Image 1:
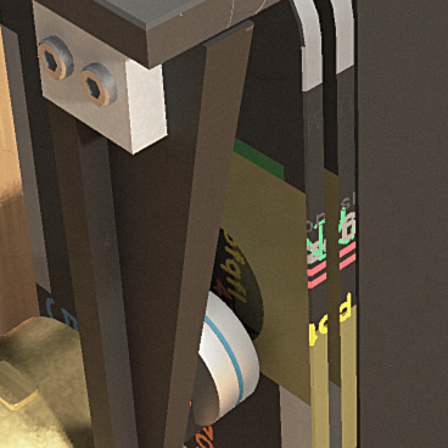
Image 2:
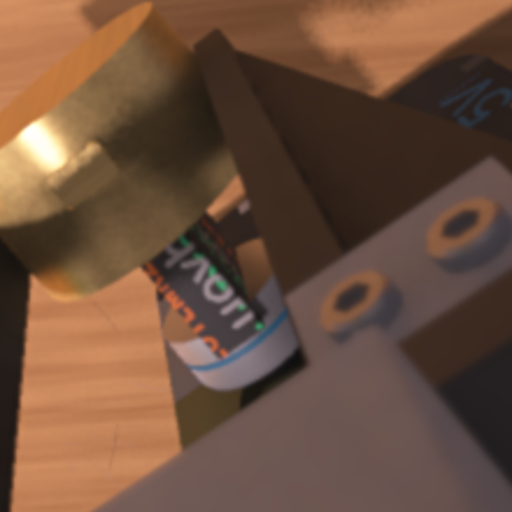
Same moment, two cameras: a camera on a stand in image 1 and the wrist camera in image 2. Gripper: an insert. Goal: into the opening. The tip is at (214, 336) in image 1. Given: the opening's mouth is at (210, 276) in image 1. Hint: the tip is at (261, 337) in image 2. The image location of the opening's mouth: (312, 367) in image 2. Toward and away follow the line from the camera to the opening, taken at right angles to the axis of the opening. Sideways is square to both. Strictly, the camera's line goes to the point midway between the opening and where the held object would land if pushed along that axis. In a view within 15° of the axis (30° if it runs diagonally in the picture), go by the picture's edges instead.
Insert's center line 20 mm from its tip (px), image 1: (125, 402)
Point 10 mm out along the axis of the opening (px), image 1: (166, 304)
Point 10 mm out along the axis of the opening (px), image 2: (270, 316)
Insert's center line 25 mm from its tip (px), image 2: (155, 213)
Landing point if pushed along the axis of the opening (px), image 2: (277, 355)
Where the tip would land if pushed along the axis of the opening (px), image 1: (231, 325)

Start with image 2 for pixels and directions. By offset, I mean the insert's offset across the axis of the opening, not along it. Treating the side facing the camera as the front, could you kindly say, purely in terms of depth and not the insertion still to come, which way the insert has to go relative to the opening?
Toward the front

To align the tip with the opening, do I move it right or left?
Right

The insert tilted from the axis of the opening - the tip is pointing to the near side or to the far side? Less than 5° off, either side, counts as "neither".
neither
